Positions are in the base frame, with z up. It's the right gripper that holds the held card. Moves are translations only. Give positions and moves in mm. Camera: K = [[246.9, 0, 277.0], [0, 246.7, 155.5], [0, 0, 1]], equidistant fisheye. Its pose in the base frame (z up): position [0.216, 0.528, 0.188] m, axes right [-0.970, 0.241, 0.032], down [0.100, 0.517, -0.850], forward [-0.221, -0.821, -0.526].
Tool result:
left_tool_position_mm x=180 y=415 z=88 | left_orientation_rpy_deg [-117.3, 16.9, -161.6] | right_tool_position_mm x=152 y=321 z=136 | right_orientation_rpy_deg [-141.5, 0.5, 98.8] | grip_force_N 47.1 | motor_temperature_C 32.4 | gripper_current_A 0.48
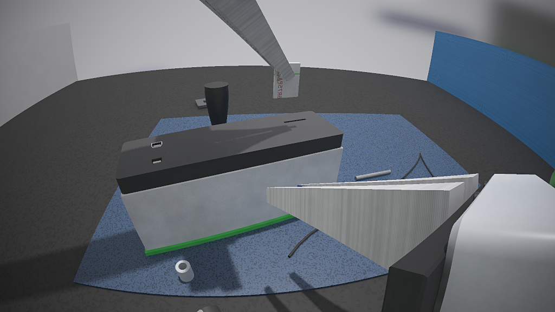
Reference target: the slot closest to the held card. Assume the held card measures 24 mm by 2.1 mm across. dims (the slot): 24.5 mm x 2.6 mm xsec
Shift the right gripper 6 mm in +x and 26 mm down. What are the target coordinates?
x=158 y=321 z=110
